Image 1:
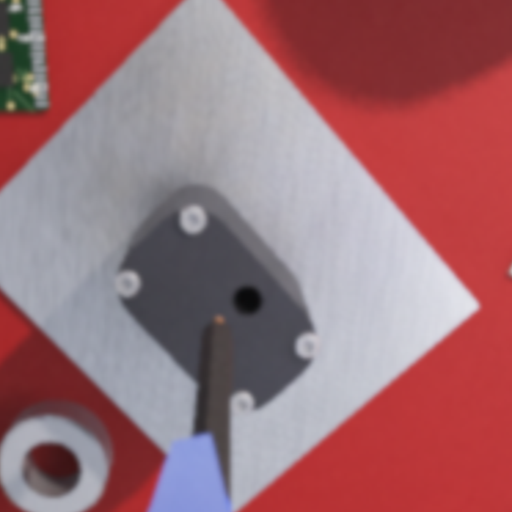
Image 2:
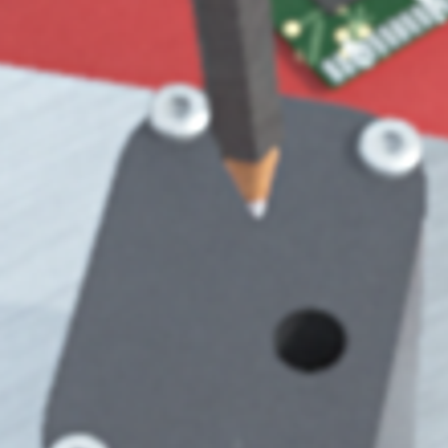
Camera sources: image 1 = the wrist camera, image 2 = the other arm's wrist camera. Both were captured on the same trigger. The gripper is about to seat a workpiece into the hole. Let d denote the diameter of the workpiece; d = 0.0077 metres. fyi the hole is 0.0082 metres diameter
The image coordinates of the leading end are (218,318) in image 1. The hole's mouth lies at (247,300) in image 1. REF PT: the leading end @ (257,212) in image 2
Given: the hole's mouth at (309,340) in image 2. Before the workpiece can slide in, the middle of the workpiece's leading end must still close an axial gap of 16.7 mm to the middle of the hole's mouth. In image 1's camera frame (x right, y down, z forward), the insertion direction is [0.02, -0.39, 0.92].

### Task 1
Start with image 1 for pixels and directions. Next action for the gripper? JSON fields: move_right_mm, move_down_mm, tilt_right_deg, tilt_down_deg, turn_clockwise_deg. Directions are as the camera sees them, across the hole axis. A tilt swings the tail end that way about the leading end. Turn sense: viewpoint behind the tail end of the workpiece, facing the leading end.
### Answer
{"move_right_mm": 7.8, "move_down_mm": -1.0, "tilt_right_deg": 1, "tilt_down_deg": -2, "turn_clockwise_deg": 0}
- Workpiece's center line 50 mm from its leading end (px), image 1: (214,380)
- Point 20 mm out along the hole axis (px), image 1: (249,317)
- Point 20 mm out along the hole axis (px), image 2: (308,243)
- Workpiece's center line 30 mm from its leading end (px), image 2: (235,47)
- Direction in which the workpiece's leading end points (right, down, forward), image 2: [0.07, 0.55, 0.83]
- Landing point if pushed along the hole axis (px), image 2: (260,294)
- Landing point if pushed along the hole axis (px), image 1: (218,304)
